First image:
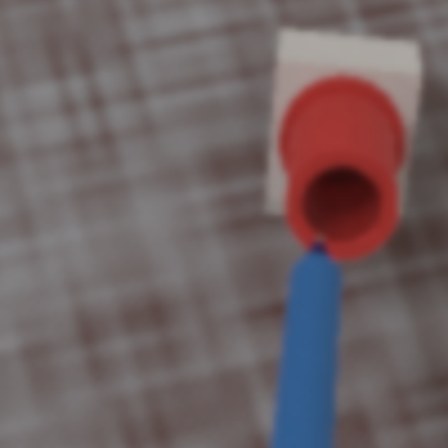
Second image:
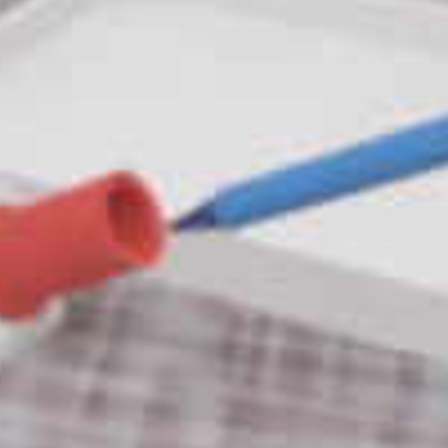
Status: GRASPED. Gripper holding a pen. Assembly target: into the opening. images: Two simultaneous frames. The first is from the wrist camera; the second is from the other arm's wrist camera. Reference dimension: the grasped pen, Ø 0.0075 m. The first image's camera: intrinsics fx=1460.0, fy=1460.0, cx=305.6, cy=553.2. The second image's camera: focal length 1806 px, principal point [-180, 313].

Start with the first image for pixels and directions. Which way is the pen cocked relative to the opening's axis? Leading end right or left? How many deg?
1° right
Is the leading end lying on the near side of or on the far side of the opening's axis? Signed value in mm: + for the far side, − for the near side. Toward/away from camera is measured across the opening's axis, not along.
2.6
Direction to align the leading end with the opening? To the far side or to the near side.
near side
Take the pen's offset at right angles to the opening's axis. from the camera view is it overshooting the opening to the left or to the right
to the left
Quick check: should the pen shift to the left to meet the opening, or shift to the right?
It should shift to the right.
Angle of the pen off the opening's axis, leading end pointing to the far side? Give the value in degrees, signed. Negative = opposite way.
-1
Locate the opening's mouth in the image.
[341, 207]
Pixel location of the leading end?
[319, 237]
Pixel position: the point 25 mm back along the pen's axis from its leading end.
[313, 313]
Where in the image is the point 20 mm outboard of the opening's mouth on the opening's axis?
[341, 260]
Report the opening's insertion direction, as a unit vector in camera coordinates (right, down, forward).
[0.02, -0.58, 0.82]
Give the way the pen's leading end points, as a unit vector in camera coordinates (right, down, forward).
[0.04, -0.59, 0.81]
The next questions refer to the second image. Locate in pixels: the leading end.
[158, 231]
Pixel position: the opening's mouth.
[132, 218]
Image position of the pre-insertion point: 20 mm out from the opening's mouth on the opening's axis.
[229, 184]
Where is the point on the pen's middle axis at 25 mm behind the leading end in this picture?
[285, 191]
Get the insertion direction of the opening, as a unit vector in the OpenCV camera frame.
[-0.66, 0.24, 0.71]
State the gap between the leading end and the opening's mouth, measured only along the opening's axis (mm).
5.7
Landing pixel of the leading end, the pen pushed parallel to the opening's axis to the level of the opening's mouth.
[131, 240]
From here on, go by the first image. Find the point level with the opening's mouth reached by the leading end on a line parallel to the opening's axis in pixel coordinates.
[319, 222]
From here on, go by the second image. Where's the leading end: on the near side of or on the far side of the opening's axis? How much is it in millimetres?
2.6 mm to the near side
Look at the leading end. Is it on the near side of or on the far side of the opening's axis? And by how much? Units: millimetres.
2.6 mm to the near side
